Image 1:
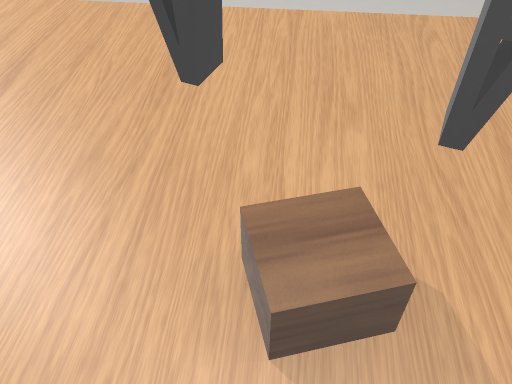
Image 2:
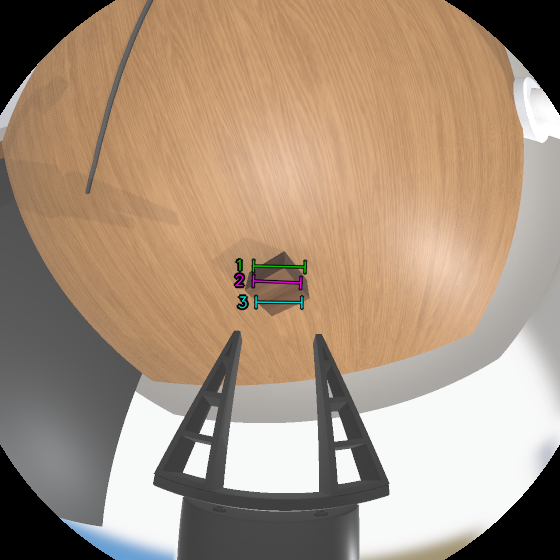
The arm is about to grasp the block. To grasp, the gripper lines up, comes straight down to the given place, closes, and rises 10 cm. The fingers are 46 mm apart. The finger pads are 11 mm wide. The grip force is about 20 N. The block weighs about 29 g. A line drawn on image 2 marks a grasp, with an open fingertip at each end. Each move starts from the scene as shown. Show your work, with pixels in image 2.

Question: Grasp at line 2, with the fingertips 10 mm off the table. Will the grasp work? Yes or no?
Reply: Open fingertips: (253, 280) and (300, 282)
Way in: a finger hits the block at (305, 299).
Answer: No

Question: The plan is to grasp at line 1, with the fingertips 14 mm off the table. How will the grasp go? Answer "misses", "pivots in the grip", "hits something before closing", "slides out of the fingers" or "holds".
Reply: Open fingertips: (253, 266) and (305, 267)
Way in: clear.
The fingers overlap it by 14 mm from their tips.
They meet a corner or a slope.
That's too steep for friction to hold.
Answer: slides out of the fingers
